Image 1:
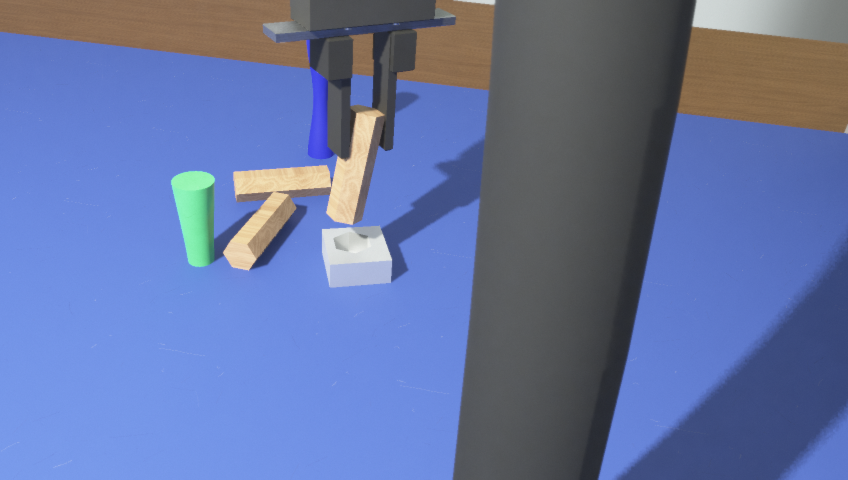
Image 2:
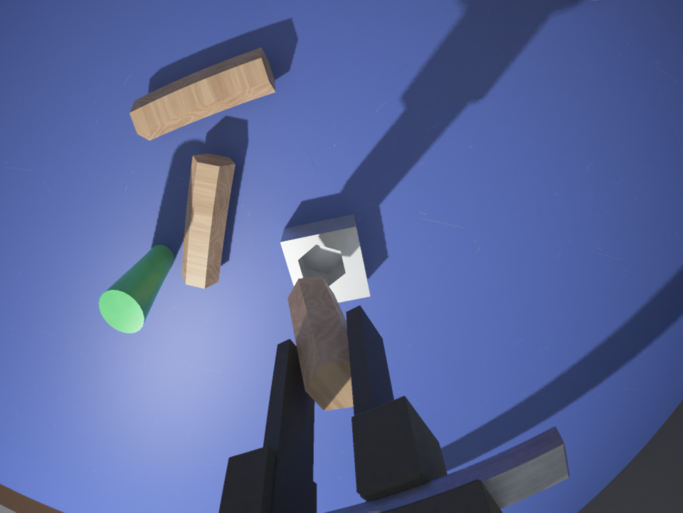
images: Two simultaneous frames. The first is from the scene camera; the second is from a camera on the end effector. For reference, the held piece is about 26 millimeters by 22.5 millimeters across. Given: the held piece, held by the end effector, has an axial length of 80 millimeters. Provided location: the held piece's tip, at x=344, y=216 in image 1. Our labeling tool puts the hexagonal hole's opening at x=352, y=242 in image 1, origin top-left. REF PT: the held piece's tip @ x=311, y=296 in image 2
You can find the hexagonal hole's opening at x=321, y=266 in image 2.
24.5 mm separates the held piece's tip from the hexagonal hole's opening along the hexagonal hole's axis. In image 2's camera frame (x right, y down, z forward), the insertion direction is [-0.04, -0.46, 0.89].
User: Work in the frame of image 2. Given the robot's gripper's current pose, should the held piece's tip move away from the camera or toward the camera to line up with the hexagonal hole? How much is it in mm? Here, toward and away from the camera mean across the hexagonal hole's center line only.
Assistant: Toward, 5.4 mm
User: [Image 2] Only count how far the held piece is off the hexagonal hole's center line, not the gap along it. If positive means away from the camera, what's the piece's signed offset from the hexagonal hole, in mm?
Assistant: +5.4 mm
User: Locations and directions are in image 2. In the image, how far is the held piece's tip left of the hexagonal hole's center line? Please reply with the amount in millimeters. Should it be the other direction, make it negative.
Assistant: 5.6
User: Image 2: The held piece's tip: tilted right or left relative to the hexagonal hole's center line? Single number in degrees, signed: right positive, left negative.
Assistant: -9
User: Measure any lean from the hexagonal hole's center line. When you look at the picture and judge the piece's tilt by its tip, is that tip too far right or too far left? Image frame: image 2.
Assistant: The tip is too far left.
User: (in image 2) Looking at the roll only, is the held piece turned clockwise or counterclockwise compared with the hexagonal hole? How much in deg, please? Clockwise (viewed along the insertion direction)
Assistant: Counterclockwise, 18°
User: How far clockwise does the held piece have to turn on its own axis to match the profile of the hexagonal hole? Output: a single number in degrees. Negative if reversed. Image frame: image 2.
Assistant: 18
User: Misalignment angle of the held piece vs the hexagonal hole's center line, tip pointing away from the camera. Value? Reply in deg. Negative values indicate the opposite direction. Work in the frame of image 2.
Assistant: 8
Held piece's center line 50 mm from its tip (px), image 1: x=358, y=151
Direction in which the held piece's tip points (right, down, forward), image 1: [-0.24, 0.89, 0.40]
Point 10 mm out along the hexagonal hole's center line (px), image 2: x=321, y=275
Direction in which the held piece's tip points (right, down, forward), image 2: [-0.20, -0.33, 0.92]
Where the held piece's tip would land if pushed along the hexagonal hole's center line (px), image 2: x=312, y=274
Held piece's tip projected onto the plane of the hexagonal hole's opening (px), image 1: x=343, y=245
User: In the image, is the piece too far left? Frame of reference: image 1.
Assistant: Yes
